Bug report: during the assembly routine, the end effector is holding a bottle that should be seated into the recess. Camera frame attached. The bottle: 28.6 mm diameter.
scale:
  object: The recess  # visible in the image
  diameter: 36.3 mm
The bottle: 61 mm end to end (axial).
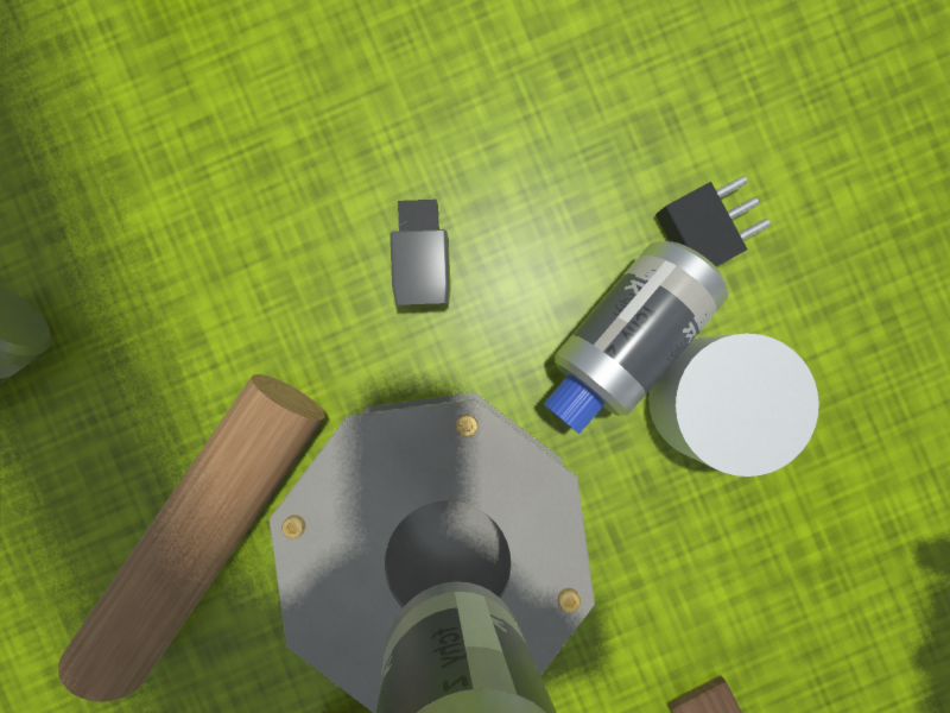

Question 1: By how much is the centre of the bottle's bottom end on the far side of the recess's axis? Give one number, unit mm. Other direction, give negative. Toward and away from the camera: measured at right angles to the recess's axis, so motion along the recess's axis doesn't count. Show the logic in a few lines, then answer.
Leading end at (453, 648), recess at (447, 564)
Gap along the axis ≈ 34.8 mm
Pushed straight in, it lands at (459, 572)
Its miss has a component of 7.1 px farther from the camera
Scale that way ≈ 3.5 px/mm
Offset = 7.1 / 3.5 = 2.0 mm
Final answer: 2.0
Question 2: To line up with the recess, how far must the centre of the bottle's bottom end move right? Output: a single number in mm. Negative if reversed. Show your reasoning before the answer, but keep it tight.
Leading end at (453, 648), recess at (447, 564)
Gap along the axis ≈ 34.8 mm
Pushed straight in, it lands at (459, 572)
Its miss has a component of 11.9 px right
Scale that way ≈ 3.49 px/mm
Offset = 11.9 / 3.49 = 3.4 mm
Final answer: -3.4
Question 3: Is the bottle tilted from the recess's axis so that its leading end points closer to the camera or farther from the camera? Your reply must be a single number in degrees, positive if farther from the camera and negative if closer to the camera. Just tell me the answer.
6
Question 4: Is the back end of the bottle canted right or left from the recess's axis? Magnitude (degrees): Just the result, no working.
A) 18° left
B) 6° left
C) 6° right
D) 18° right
C
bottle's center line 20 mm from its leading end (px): (462, 709)
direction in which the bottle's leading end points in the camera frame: [-0.12, 0.10, 0.99]
